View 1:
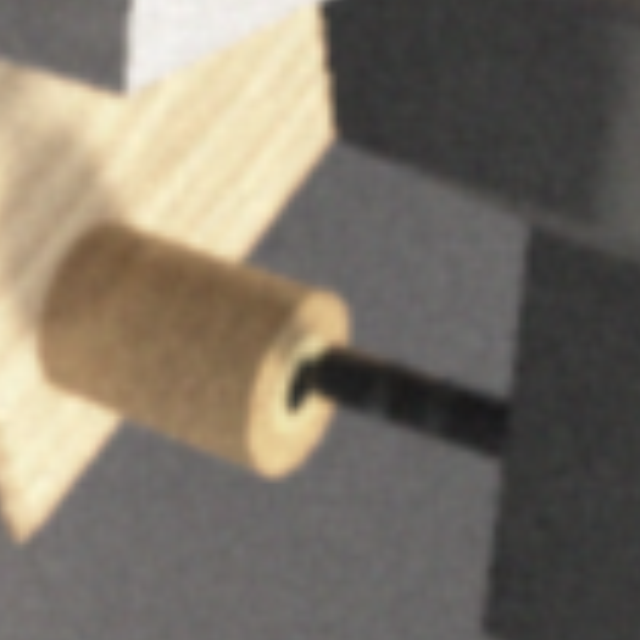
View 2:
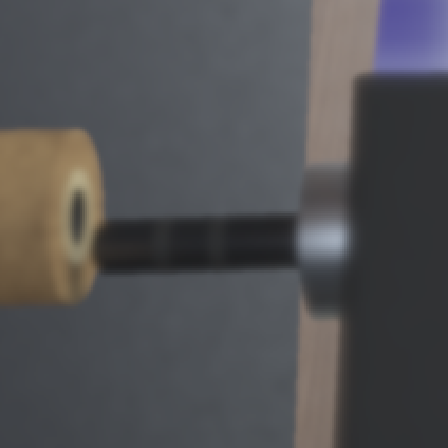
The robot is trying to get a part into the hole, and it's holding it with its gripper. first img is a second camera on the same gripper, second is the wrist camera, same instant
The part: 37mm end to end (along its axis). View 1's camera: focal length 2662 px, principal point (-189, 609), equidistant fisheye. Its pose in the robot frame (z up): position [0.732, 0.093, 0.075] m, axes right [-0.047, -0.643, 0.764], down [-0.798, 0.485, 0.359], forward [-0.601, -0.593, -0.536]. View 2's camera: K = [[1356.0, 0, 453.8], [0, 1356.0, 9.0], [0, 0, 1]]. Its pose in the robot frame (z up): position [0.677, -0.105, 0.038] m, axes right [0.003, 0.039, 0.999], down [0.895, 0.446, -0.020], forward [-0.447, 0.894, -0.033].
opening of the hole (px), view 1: (300, 384)
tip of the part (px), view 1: (318, 367)
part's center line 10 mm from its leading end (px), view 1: (475, 420)
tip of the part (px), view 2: (96, 247)
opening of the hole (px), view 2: (77, 216)
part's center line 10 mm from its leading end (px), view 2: (251, 242)
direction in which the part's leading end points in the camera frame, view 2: [-1.00, 0.05, 0.08]
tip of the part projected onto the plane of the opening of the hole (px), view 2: (75, 247)
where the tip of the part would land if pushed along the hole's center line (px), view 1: (298, 360)
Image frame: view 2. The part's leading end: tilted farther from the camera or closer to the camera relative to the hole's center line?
farther
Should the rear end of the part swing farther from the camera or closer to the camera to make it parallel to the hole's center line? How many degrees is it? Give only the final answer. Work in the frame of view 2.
3.1° farther
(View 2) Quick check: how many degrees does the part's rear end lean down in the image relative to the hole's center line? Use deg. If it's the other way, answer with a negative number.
-1.0
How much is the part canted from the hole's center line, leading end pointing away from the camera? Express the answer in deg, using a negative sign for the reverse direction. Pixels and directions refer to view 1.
-2.6
